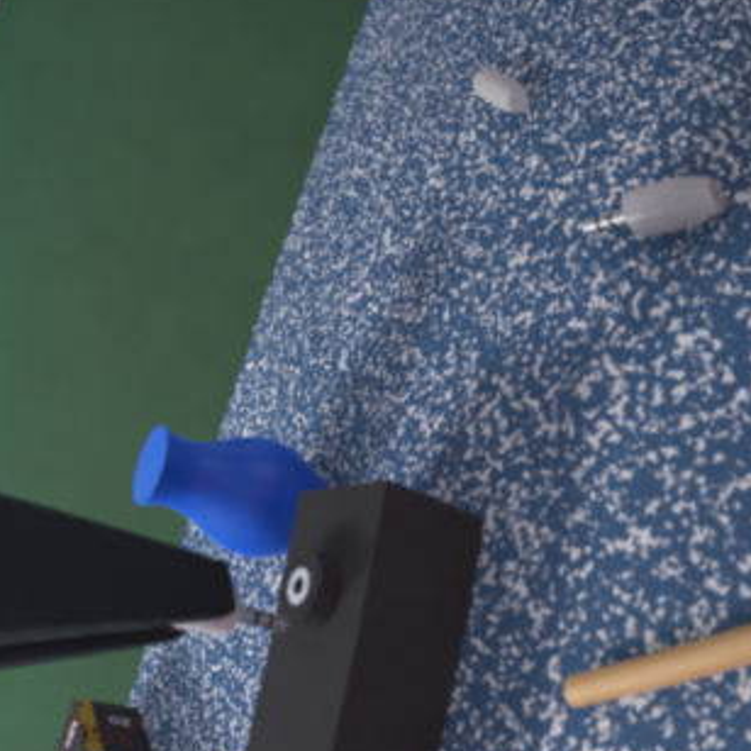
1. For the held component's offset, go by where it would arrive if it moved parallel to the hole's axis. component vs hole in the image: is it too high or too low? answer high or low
low
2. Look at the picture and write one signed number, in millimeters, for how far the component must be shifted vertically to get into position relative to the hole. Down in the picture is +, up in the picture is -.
-9 mm
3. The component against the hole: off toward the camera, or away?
toward the camera
